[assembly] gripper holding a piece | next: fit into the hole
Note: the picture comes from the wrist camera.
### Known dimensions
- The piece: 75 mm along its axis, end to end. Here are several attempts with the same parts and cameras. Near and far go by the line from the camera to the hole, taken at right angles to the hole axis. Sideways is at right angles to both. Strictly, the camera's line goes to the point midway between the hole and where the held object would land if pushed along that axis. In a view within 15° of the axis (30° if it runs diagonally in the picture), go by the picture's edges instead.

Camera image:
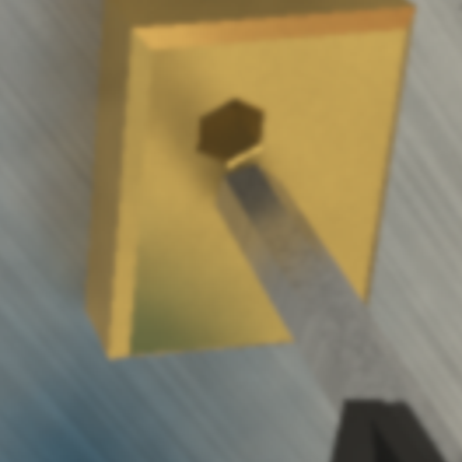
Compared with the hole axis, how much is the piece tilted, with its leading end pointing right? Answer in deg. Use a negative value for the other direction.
2

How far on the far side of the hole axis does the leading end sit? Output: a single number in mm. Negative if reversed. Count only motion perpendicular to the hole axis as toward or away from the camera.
7.3

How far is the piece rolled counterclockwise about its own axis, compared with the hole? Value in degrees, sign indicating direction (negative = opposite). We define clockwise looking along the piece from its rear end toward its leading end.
-9
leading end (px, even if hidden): (246, 190)
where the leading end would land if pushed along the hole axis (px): (244, 188)

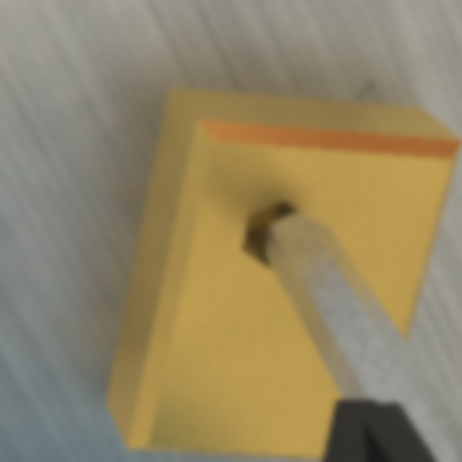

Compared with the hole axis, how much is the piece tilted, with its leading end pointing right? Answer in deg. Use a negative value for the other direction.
5

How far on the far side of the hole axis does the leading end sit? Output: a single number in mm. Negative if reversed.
0.0

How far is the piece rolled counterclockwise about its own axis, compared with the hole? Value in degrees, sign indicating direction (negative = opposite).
5
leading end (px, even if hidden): (296, 239)
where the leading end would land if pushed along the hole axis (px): (286, 228)

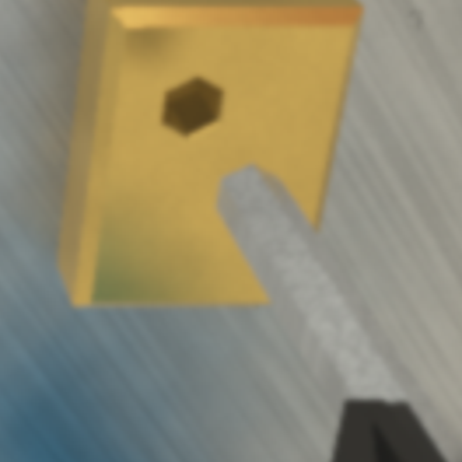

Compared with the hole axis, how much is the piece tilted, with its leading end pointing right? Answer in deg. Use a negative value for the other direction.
0

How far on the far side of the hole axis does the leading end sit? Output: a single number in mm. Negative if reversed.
0.0

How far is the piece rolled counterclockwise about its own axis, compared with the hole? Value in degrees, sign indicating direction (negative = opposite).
0
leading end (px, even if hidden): (246, 190)
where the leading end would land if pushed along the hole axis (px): (193, 107)
